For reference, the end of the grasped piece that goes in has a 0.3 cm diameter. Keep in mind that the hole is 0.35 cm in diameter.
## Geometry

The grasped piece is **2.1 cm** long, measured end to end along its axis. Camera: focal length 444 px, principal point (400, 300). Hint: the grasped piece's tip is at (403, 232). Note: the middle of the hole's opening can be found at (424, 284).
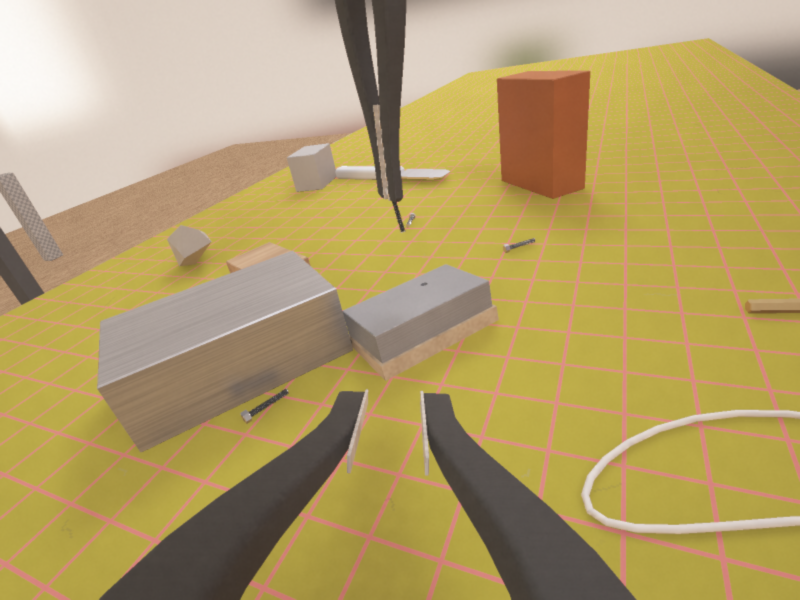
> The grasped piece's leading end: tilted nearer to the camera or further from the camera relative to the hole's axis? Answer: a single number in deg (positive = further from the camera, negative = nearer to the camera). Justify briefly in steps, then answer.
If it were straight, the grasped piece would be seen about 72° from end-on
It's seen about 86° from end-on
Its back end leans 86 - 72 = 14° further from the camera, so its leading end points nearer to the camera
Answer: -14
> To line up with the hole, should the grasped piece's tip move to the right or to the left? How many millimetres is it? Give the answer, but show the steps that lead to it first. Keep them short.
Leading end at (403, 232), hole at (424, 284)
Gap along the axis ≈ 29.2 mm
Pushed straight in, it lands at (415, 287)
Its miss has a component of 9.3 px to the left
Scale that way ≈ 2.02 px/mm
Offset = 9.3 / 2.02 = 4.6 mm
Answer: right, 4.6 mm
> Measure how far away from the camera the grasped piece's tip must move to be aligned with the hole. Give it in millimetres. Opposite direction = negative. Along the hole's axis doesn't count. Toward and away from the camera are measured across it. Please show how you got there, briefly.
Leading end at (403, 232), hole at (424, 284)
Gap along the axis ≈ 29.2 mm
Pushed straight in, it lands at (415, 287)
Its miss has a component of 1.3 px nearer to the camera
Scale that way ≈ 0.85 px/mm
Offset = 1.3 / 0.85 = 1.5 mm
Answer: +1.5
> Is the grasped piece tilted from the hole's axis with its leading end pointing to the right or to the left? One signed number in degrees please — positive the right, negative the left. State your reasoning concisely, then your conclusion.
Leading end at (403, 232)
10 mm back along its center line: (396, 211)
If it were straight, that would be at (398, 211)
The difference has a component of 1.8 px to the left
At about 2.18 px/mm, that's 1.8 / 2.18 = 0.8 mm
Its back end leans asin(0.8 / 10) = 5° that way, so its leading end points to the right
Answer: +5
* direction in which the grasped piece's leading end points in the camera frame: [0.29, 0.93, 0.21]
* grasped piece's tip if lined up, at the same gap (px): (412, 228)
